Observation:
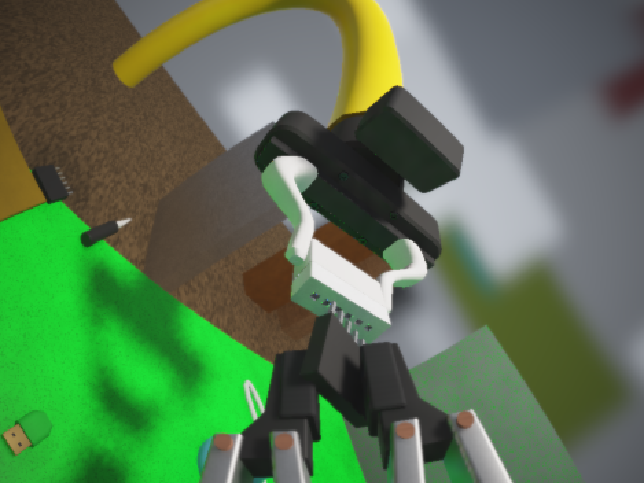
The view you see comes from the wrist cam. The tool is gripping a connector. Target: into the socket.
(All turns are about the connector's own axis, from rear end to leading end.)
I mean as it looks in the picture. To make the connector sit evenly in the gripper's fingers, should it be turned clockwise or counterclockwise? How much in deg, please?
Clockwise, 28 deg
